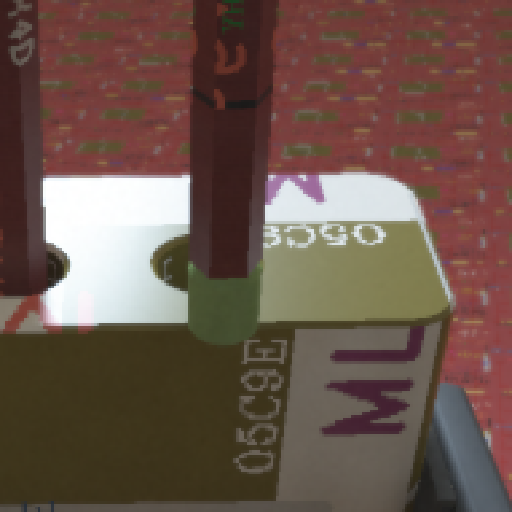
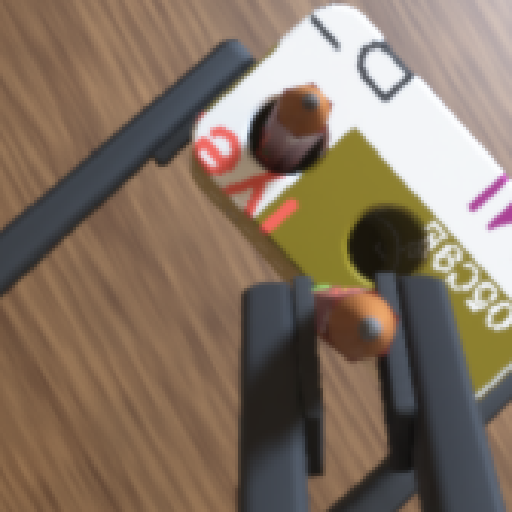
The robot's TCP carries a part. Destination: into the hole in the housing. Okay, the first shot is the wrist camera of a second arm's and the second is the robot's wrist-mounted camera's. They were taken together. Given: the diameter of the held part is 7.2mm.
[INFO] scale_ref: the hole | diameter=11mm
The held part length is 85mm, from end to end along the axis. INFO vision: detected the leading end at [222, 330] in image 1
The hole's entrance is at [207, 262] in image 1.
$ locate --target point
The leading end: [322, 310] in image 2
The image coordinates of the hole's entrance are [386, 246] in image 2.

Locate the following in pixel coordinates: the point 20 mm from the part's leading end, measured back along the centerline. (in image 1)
[229, 153]
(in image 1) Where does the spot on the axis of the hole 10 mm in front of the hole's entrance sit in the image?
[211, 180]
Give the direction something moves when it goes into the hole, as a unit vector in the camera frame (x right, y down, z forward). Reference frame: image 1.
[0.02, 0.76, 0.65]
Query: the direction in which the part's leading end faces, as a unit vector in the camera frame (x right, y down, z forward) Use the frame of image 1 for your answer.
[0.05, 0.74, 0.67]
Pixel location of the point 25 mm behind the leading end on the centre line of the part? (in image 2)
[332, 314]
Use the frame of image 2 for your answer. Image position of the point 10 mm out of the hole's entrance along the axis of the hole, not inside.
[396, 244]
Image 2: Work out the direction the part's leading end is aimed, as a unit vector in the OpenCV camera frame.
[0.01, -0.06, 1.00]
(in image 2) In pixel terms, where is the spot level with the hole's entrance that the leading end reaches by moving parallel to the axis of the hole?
[322, 310]
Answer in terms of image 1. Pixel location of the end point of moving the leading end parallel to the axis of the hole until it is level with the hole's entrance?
[222, 332]
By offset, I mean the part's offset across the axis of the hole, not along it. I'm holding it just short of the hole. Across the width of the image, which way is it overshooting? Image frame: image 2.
To the left.
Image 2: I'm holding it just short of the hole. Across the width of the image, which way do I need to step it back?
To the right.
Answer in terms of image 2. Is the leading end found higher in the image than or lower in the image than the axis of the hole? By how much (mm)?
Lower, 9.1 mm
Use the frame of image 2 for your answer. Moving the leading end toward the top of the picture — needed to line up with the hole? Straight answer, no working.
Yes
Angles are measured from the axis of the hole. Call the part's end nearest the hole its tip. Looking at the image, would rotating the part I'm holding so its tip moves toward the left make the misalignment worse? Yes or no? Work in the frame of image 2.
No
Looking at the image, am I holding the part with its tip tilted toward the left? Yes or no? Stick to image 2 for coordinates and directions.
No
